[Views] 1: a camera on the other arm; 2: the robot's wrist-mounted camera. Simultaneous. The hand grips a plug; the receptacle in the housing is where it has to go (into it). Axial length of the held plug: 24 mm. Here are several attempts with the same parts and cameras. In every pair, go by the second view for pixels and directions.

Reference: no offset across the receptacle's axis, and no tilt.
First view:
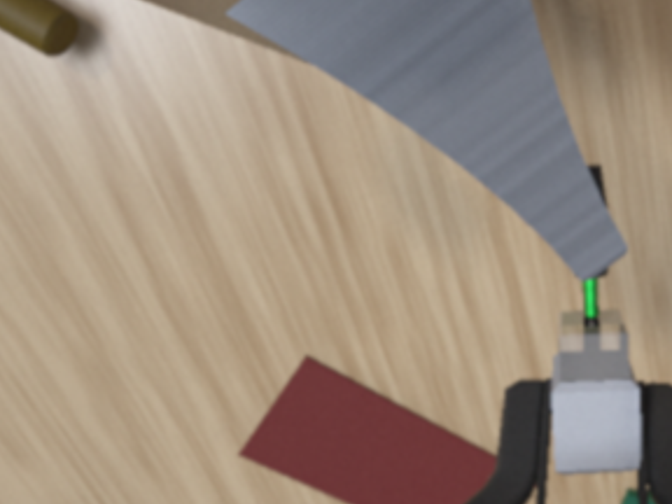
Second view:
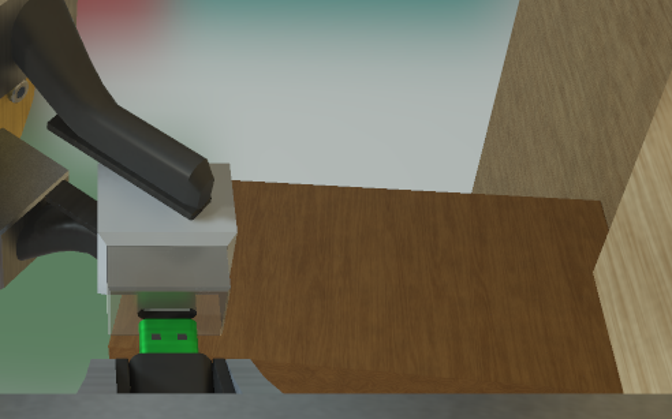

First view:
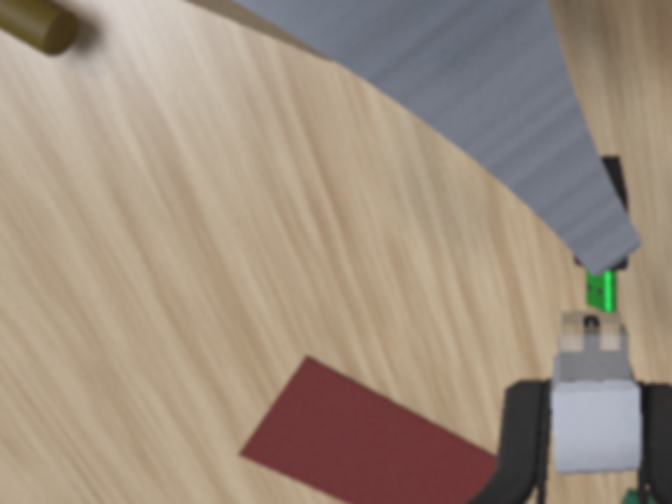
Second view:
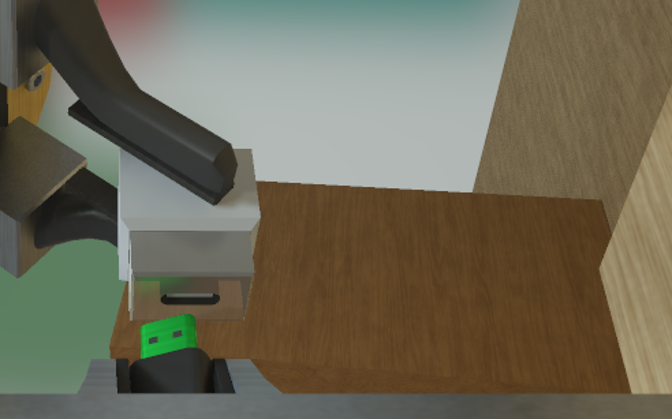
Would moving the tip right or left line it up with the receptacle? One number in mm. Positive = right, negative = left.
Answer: +3.4
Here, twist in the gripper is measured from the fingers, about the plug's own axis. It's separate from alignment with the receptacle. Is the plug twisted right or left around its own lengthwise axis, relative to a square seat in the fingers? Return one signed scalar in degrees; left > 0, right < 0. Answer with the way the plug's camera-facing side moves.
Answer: +25
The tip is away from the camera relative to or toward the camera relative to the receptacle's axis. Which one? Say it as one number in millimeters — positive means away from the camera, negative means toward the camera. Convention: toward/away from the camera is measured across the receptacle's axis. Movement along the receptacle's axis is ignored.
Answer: +1.3
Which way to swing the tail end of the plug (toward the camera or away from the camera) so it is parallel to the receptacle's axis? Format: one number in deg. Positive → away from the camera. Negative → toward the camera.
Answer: 0
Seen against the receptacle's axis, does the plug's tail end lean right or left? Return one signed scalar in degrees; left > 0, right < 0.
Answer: 0
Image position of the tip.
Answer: [167, 322]

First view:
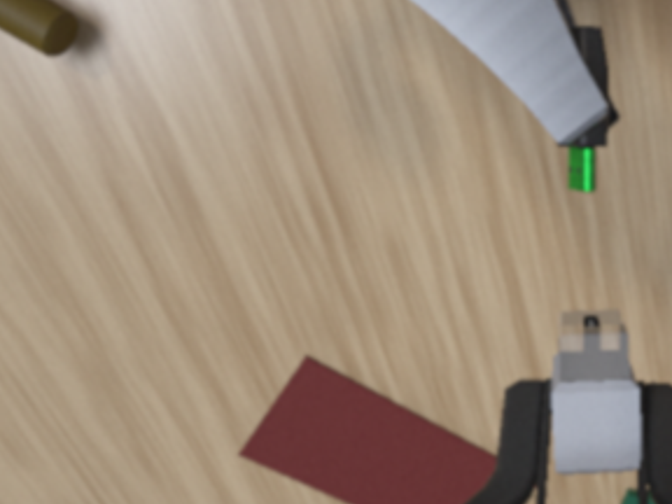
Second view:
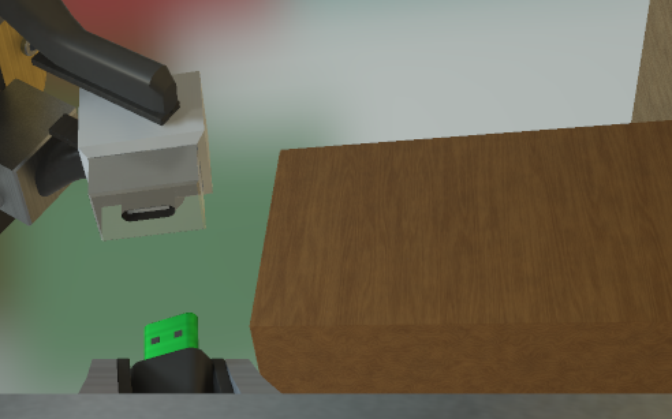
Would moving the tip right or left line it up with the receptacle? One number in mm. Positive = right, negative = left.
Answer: -2.8
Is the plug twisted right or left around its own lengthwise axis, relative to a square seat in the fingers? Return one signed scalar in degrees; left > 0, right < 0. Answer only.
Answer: +32
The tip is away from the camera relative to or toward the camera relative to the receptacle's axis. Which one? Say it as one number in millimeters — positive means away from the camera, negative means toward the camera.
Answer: -1.3
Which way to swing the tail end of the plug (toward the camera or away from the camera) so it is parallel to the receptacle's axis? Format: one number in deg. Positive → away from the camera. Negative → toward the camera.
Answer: -2
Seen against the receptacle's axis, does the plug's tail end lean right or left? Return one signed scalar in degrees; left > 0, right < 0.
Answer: +2
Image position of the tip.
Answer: [170, 321]

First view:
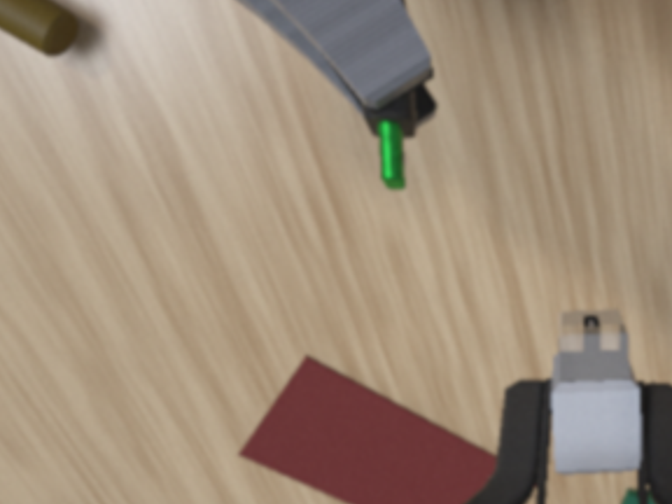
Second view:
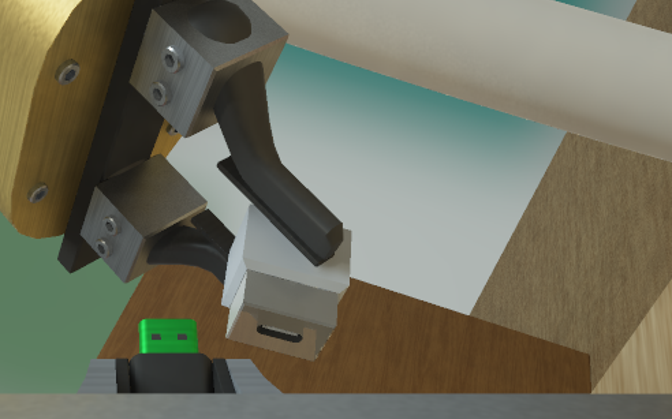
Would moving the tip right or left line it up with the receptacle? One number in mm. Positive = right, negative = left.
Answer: +17.9
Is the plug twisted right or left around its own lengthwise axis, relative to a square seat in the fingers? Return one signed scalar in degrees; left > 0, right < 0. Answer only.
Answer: 0
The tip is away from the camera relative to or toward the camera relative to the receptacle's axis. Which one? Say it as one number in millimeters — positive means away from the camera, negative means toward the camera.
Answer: -29.4
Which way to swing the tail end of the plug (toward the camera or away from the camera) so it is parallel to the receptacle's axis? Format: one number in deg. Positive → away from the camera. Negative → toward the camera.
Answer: -3
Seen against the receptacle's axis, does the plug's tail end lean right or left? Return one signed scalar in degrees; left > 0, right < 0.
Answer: -11
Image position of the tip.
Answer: [167, 322]
